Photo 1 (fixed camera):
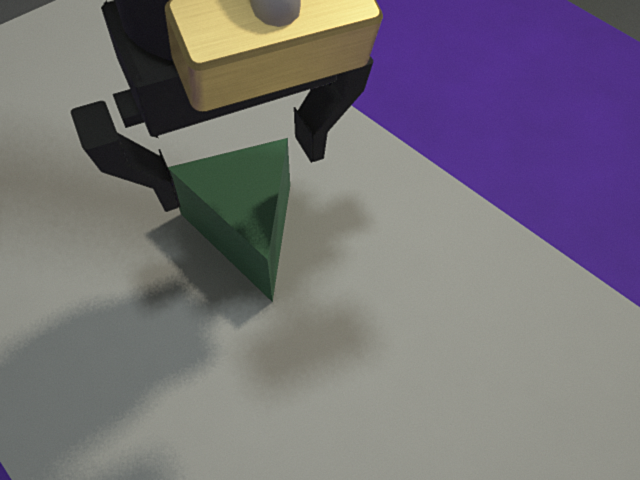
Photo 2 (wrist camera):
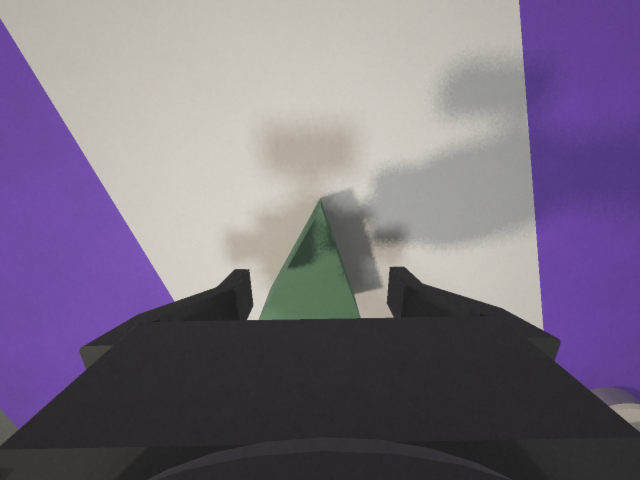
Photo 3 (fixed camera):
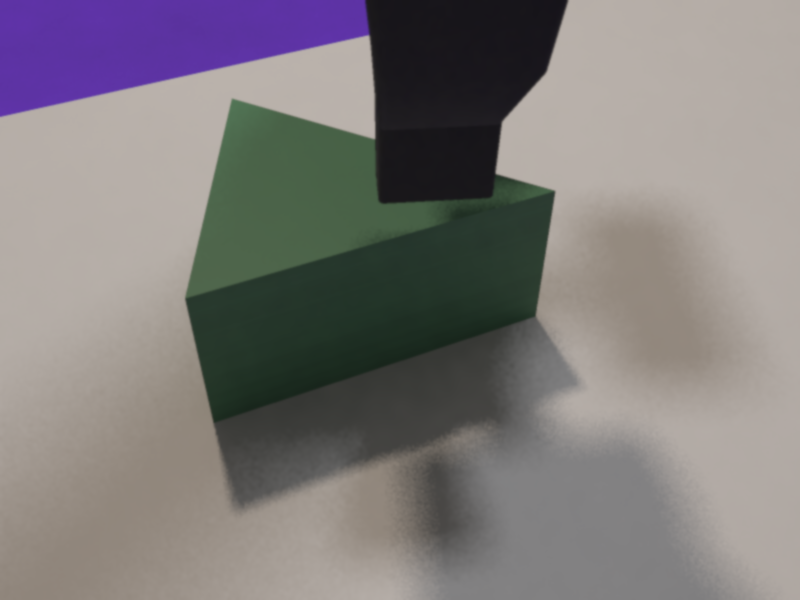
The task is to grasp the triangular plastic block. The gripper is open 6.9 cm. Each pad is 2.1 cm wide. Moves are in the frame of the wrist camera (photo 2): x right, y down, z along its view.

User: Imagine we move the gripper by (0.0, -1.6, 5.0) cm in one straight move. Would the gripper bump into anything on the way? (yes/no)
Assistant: no
